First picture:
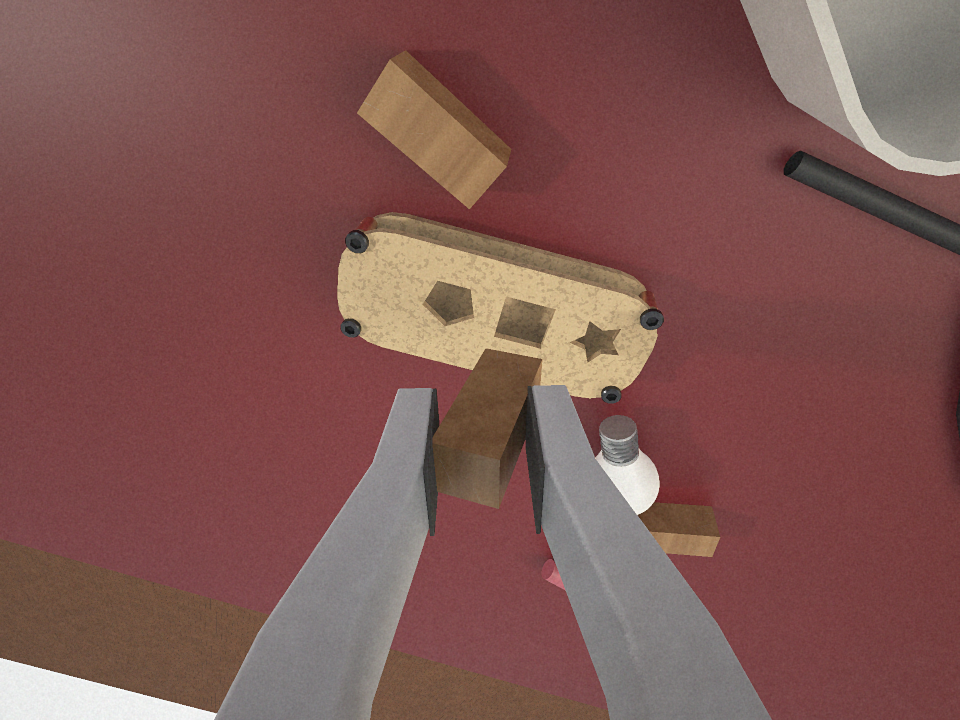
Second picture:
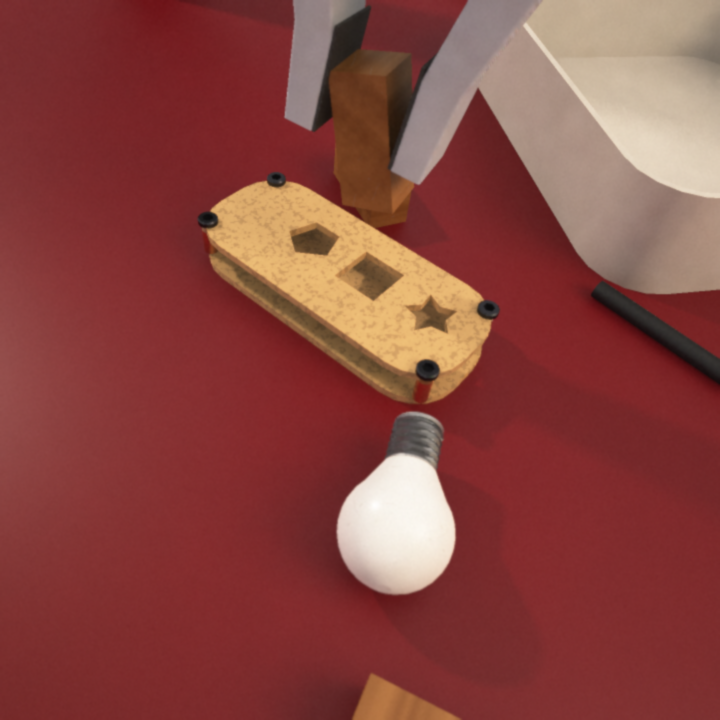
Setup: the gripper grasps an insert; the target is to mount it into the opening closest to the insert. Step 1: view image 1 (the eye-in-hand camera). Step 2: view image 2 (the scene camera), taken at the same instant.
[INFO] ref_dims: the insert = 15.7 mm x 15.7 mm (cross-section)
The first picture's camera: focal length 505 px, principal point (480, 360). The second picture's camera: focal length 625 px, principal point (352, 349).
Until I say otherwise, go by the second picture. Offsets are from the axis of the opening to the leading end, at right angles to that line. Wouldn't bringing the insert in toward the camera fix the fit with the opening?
Yes

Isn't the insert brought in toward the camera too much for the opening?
No

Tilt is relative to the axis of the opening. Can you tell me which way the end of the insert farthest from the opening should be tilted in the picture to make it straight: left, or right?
Right

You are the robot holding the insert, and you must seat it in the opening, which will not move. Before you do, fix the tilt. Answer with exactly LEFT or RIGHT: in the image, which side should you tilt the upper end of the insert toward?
RIGHT

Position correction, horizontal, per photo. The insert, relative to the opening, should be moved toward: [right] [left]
Right

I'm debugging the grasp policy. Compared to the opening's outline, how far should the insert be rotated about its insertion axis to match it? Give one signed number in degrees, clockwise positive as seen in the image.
14°

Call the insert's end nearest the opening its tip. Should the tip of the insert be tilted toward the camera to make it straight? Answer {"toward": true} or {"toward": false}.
{"toward": false}

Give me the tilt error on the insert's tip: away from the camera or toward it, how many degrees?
Toward the camera, 6°

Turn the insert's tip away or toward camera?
away
